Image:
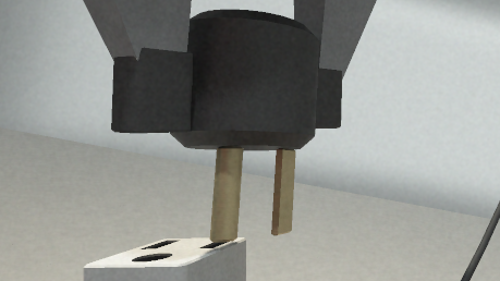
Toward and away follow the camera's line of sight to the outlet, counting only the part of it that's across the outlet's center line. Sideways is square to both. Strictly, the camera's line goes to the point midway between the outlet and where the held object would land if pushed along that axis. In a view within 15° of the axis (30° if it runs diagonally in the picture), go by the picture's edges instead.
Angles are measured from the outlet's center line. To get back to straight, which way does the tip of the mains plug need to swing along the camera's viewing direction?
Away from the camera
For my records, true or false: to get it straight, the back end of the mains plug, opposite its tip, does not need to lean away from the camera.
True
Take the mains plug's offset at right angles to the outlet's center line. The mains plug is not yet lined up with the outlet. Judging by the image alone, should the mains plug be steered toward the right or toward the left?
Toward the left
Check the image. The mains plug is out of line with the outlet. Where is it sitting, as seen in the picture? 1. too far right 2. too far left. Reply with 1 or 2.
1
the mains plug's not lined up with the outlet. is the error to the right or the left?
to the right
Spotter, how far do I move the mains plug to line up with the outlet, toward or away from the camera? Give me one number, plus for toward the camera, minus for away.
-10 mm
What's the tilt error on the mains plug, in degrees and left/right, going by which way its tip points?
3° left
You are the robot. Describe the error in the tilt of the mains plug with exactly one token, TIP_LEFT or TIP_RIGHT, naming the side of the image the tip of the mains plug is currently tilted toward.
TIP_LEFT
